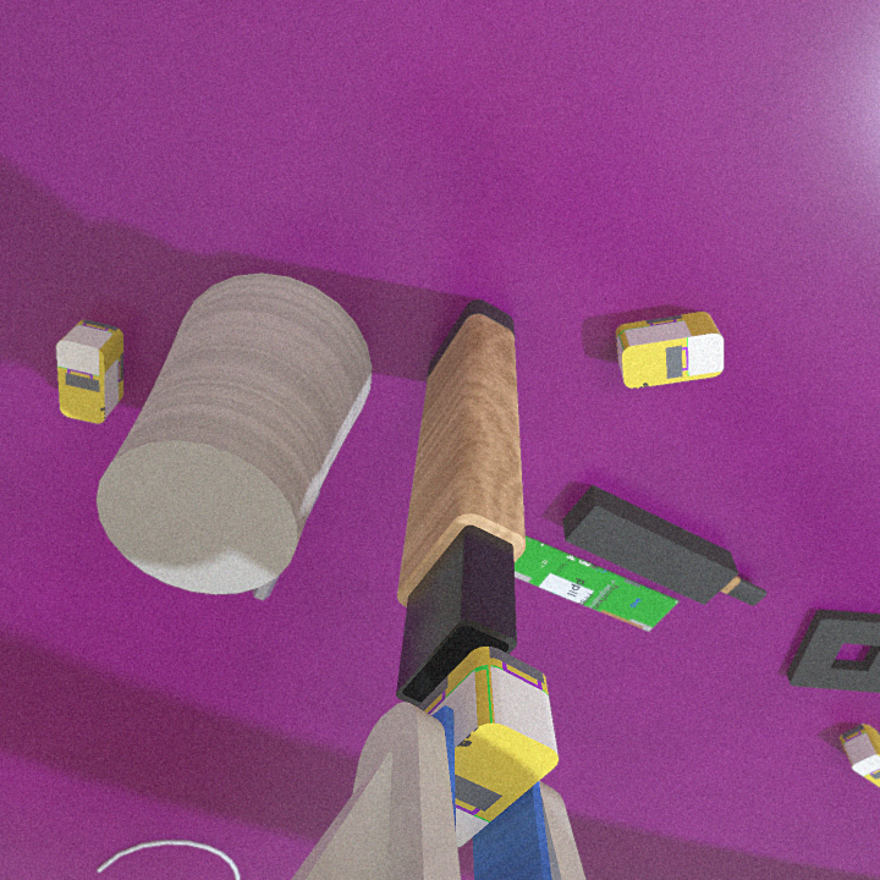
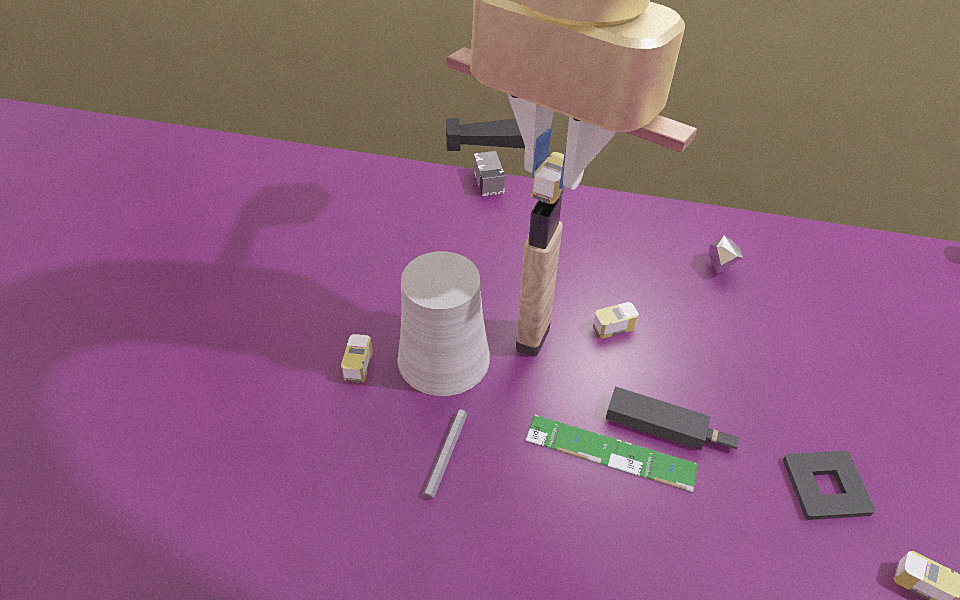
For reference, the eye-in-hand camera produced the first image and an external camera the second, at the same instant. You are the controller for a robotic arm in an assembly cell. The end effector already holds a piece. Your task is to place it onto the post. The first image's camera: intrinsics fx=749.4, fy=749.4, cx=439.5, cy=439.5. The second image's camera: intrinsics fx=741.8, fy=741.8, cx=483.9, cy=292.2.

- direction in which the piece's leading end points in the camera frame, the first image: [0.00, -0.49, 0.87]

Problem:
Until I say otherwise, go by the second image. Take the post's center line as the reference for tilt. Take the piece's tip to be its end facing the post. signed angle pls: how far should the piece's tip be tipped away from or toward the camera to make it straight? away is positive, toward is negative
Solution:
+5.7°

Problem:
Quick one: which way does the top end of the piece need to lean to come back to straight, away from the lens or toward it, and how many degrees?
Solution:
Toward the lens, 5.7°
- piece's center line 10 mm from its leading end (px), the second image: (553, 173)
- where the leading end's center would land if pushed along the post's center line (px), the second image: (550, 200)
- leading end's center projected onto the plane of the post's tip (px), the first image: (467, 665)
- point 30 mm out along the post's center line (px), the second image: (551, 158)

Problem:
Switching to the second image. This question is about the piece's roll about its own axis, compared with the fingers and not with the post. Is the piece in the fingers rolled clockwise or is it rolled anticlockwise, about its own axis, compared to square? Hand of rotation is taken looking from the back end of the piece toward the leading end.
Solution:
anticlockwise
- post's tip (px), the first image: (454, 670)
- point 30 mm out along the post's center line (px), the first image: (445, 851)
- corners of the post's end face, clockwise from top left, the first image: (463, 616), (521, 642), (445, 718), (392, 696)
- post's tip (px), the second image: (546, 203)

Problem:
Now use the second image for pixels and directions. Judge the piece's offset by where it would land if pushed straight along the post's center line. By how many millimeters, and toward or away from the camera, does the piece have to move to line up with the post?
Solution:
2 mm toward the camera.
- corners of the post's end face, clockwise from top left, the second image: (545, 187), (563, 192), (548, 219), (529, 214)

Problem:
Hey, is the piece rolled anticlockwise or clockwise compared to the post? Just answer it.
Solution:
clockwise

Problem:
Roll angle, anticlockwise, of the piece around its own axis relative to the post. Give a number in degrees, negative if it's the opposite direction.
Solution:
-4.9
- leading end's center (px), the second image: (551, 188)
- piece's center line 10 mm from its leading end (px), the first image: (467, 764)
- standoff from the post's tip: 9 mm
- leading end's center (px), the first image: (465, 709)

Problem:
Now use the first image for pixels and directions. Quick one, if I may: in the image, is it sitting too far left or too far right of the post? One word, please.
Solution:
right

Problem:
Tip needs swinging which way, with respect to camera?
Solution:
Toward the camera.

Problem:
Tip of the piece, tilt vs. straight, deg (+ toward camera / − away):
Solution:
-5.1°
